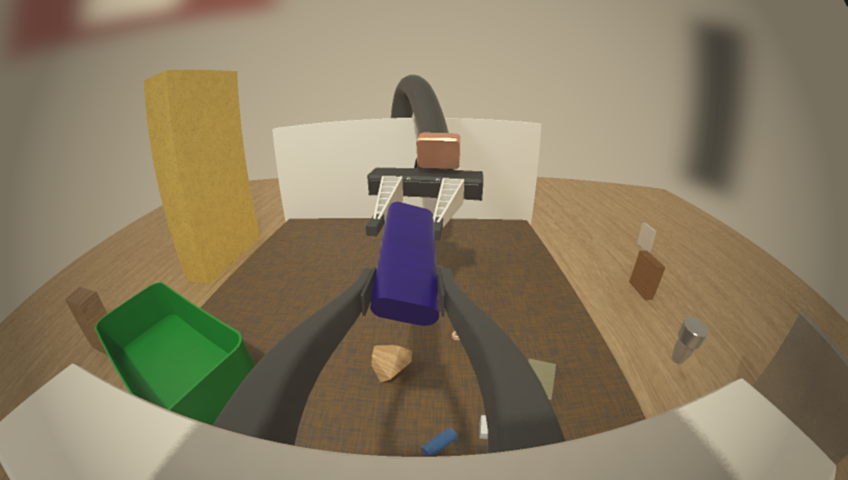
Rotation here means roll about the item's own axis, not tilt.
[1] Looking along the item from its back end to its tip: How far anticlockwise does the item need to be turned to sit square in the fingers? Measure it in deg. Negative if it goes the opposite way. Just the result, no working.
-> 17
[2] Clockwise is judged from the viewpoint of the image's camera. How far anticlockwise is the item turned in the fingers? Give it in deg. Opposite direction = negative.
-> -17
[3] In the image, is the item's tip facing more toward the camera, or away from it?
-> Away
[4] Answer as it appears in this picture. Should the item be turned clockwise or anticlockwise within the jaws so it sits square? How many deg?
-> 17° anticlockwise
